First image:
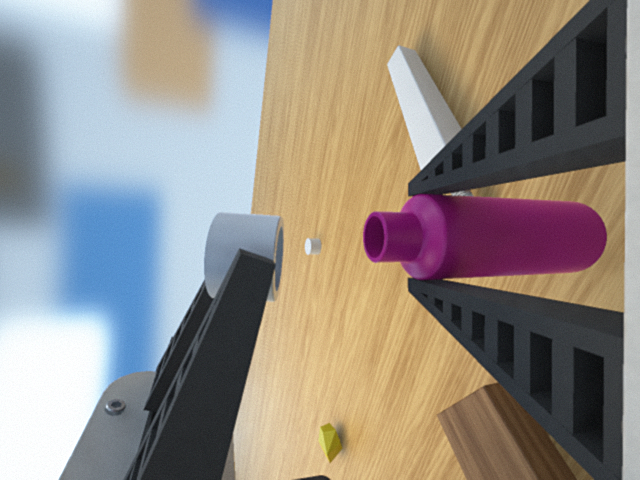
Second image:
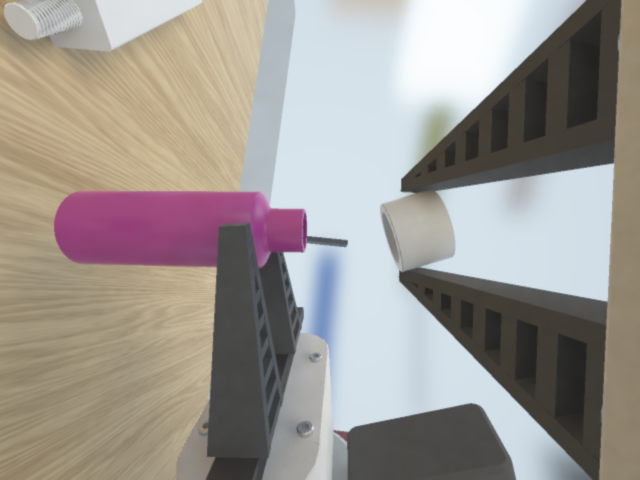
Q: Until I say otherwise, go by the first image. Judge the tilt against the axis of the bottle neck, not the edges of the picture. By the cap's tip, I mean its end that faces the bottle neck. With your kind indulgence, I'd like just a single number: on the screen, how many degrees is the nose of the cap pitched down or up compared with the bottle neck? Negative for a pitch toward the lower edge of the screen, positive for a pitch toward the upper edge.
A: -4°
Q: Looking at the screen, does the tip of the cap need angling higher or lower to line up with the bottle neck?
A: Higher
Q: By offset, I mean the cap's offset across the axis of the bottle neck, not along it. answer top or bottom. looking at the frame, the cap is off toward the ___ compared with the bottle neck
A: bottom
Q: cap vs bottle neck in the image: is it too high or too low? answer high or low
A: low
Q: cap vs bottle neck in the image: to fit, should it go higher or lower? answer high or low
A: high
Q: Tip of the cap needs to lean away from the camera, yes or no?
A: Yes
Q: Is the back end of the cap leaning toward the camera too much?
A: No
